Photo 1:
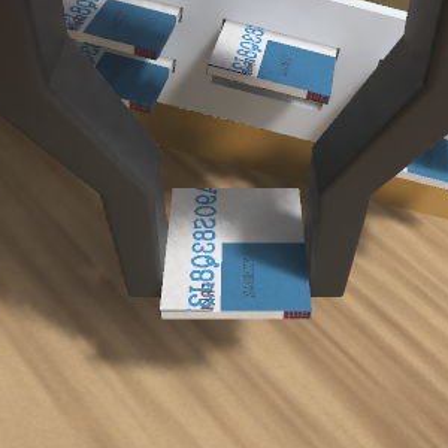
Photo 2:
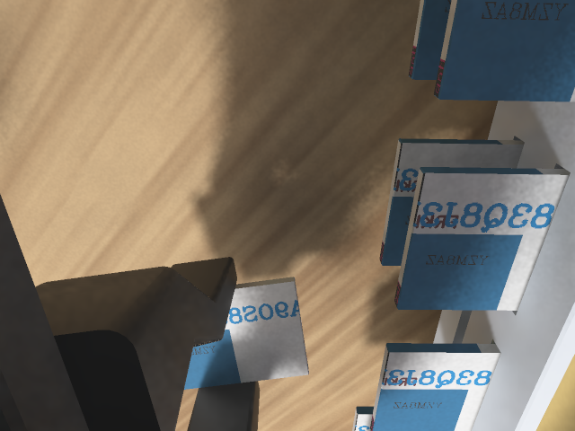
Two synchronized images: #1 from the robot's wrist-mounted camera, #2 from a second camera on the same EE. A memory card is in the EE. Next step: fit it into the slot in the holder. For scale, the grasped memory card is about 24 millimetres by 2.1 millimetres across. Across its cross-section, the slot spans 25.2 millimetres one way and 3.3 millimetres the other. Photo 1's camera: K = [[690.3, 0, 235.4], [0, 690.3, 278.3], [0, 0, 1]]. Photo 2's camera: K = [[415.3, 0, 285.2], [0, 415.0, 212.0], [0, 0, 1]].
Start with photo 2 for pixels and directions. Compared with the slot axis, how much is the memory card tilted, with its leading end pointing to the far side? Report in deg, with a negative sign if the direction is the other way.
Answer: -6

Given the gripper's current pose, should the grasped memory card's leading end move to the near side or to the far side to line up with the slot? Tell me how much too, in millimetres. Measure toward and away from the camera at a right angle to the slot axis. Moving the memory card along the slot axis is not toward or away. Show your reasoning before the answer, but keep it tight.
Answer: Photo 2: leading end at [302, 327], slot at [456, 345]
Photo 1: leading end at [235, 192], slot at [267, 90]
Let g be the gap along the axis, d the offset away from photo 2's camera, and s the offset downward in photo 2
s ≈ -3.7 mm
In photo 2 it looks 31.3 mm out along the axis: 0.92 g + 0.38 d + 0.01 s = 31.3
In photo 1 it looks -0.9 mm across the axis (right is positive): 0.72 d + 0.69 s = -0.9
Solving: g = 33.1 mm, d = 2.3 mm
So: 2.3 mm to the near side

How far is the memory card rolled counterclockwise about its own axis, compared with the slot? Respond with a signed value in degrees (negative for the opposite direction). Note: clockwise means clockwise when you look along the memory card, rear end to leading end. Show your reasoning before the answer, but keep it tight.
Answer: Across its leading end, its midline runs from [294, 278] to [308, 371]
Matched to the slot, that would run from [295, 284] to [308, 364]
So it's rolled about 11° counterclockwise
So: 11

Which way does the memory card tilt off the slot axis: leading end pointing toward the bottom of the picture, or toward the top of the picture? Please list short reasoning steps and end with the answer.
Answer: Leading end at [302, 327]
10 mm back along its center line: [257, 332]
If it were straight, that would be at [256, 326]
The difference has a component of 5.8 px toward the bottom of the picture
At about 4.69 px/mm, that's 5.8 / 4.69 = 1.2 mm
Its rear end leans asin(1.2 / 10) = 7° that way, so its leading end points toward the top of the picture
So: Up

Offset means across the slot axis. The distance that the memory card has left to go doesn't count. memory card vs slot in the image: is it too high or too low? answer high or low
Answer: high

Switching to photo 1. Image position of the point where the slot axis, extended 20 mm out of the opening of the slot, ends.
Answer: [254, 138]

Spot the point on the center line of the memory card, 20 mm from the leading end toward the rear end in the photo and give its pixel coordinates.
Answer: [235, 263]

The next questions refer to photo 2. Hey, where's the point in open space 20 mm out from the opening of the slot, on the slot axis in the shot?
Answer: [363, 345]

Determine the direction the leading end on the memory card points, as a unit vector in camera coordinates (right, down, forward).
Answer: [0.99, -0.14, -0.05]

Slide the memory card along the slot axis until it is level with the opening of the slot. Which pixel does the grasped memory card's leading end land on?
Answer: [450, 328]

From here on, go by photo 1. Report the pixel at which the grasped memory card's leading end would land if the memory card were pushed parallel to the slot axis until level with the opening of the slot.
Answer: [259, 105]

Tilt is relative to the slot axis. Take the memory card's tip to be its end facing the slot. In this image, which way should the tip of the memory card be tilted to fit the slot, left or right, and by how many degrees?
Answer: Right, 9 degrees
